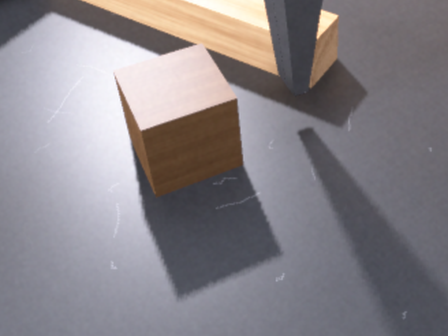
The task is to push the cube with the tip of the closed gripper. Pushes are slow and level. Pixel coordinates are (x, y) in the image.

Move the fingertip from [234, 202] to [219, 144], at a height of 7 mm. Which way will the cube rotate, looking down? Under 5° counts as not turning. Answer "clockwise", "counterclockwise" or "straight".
counterclockwise
